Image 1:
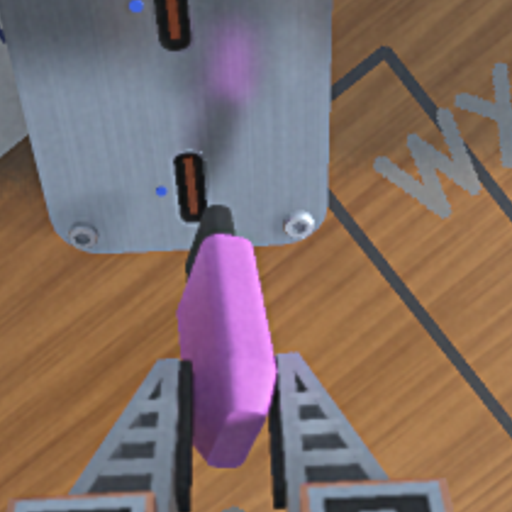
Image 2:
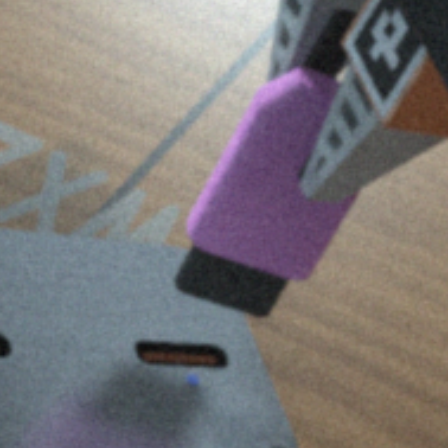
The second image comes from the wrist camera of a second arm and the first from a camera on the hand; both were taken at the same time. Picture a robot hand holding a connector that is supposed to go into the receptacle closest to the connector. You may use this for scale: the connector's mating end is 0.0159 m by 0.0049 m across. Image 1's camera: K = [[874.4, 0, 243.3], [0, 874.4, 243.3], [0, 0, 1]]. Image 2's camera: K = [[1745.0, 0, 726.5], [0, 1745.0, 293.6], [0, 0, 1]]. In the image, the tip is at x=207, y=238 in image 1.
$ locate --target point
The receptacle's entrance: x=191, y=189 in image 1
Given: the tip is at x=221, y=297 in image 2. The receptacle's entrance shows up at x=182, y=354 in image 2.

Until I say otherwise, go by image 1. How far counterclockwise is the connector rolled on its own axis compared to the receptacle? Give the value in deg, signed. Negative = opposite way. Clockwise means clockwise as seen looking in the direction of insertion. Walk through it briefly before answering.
Across its tip, its midline runs from x=194, y=236 to x=221, y=241
Matched to the receptacle, that would run from x=193, y=240 to x=221, y=237
So it's rolled about 20° clockwise
=> -20
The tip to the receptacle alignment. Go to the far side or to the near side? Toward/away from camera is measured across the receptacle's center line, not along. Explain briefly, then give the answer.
Image 1: tip at x=207, y=238, receptacle at x=191, y=189
Image 2: tip at x=221, y=297, receptacle at x=182, y=354
Let g be the gap along the axis, d the offset away from image 1's camera, and s the offset to the right in image 1
s ≈ 3.1 mm
In image 1 it looks 8.5 mm out along the axis: 0.62 g + 0.79 d - 0.01 s = 8.5
In image 2 it looks 0.2 mm across the axis (right is positive): 0.82 d - 0.57 s = 0.2
Solving: g = 10.7 mm, d = 2.4 mm
=> near side
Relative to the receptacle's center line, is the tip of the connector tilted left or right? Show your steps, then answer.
Tip at x=207, y=238
30 mm back along its center line: x=226, y=371
If it were straight, that would be at x=206, y=372
The difference has a component of 19.5 px right
At about 6.74 px/mm, that's 19.5 / 6.74 = 2.9 mm
Its back end leans asin(2.9 / 30) = 6° that way, so its tip points left
=> left
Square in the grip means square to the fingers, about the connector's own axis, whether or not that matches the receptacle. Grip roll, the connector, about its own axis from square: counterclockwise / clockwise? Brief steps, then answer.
Across its tip, its midline runs from x=194, y=236 to x=221, y=241
Square in the fingers, that would run from x=193, y=240 to x=221, y=237
So it's rolled about 20° clockwise
=> clockwise
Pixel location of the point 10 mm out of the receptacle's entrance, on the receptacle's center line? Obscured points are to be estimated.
x=190, y=224
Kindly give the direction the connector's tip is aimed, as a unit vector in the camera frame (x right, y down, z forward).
[-0.12, -0.66, 0.74]
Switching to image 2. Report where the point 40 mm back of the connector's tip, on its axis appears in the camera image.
x=332, y=102
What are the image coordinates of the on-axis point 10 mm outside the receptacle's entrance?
x=209, y=313
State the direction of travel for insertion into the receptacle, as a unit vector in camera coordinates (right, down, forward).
[-0.58, 0.67, 0.47]
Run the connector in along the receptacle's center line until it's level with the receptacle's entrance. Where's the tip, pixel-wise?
x=192, y=342
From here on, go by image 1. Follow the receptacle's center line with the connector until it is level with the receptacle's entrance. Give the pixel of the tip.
x=208, y=199
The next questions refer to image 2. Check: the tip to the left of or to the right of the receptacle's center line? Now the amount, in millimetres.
right, 0.2 mm
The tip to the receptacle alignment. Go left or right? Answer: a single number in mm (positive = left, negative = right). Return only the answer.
+0.2
